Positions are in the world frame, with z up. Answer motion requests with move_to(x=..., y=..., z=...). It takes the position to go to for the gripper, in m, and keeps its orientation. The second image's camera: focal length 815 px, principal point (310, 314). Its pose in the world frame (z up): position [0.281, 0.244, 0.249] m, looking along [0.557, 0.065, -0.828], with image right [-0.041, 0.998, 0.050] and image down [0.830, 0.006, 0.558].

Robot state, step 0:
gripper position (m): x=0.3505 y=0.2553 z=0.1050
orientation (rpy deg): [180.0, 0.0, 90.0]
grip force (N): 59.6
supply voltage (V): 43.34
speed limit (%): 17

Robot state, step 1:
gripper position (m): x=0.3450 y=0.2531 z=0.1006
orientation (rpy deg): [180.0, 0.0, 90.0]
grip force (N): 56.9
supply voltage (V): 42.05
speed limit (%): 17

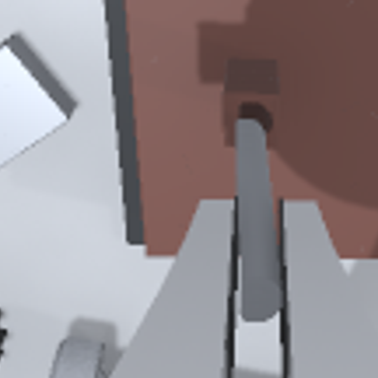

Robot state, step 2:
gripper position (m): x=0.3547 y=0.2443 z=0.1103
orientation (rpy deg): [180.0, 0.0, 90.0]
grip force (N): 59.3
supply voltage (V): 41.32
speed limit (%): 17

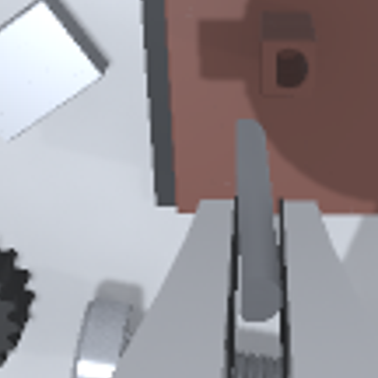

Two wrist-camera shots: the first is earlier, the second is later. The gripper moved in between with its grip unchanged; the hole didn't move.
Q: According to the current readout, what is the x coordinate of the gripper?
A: 0.3547
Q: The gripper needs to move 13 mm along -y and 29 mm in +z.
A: move_to(x=0.3547, y=0.2313, z=0.1393)
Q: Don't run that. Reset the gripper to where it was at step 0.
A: move_to(x=0.3505, y=0.2553, z=0.1050)
